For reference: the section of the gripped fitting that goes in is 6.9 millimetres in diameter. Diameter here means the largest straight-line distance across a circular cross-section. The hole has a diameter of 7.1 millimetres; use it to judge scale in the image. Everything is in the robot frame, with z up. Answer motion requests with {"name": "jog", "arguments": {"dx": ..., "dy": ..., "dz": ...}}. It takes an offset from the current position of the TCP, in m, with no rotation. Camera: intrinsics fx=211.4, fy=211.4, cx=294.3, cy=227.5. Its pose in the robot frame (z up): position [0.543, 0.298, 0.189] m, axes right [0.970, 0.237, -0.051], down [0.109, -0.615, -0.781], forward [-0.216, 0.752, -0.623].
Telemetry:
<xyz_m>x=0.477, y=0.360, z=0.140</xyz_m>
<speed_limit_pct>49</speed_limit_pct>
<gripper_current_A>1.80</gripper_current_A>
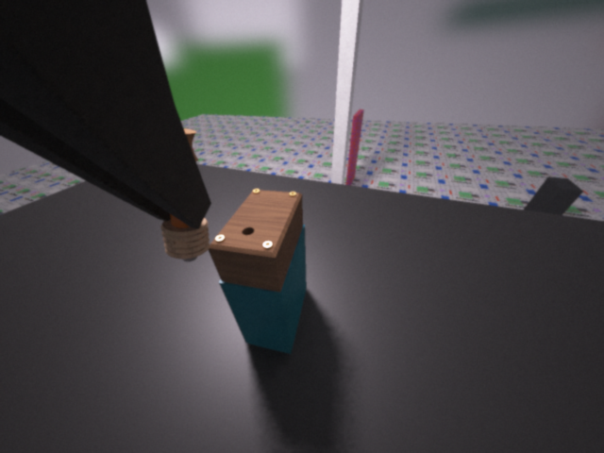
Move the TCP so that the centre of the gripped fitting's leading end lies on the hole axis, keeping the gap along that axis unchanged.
{"name": "jog", "arguments": {"dx": 0.017, "dy": 0.028, "dz": 0.000}}
